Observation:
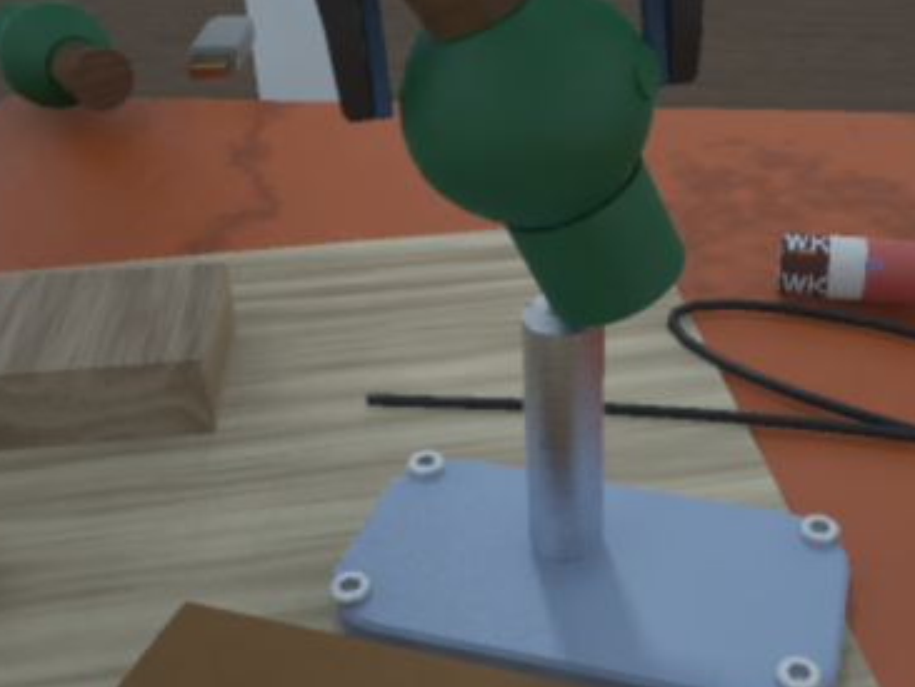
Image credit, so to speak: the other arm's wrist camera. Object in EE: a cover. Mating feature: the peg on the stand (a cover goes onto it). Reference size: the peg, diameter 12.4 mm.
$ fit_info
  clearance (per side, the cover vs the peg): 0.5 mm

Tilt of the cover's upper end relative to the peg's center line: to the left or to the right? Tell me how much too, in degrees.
23° left

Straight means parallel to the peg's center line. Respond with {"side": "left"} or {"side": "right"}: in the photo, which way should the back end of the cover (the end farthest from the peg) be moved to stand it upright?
{"side": "right"}

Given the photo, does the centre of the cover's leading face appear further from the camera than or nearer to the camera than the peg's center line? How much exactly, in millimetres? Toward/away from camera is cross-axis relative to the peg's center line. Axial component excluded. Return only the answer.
0.8 mm nearer

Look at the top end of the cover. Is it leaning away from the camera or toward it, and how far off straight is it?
Toward the camera, 5 degrees

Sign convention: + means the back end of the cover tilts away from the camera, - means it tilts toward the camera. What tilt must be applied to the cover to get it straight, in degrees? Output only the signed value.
+5
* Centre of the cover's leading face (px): x=618, y=279
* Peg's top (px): x=562, y=302
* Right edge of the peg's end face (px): x=591, y=301
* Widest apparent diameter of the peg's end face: 56 px
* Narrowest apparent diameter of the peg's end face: 29 px
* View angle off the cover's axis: 58°
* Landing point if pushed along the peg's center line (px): x=618, y=304
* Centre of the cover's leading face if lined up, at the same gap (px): x=562, y=276
